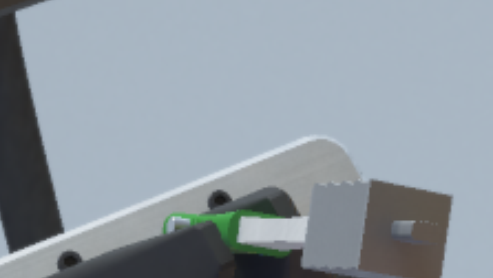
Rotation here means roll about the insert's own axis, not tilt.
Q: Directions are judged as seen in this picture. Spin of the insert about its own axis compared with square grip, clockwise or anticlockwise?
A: Clockwise
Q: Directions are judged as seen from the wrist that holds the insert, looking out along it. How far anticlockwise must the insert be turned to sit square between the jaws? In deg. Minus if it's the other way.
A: -31
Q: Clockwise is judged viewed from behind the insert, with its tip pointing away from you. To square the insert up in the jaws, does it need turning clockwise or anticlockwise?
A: Clockwise
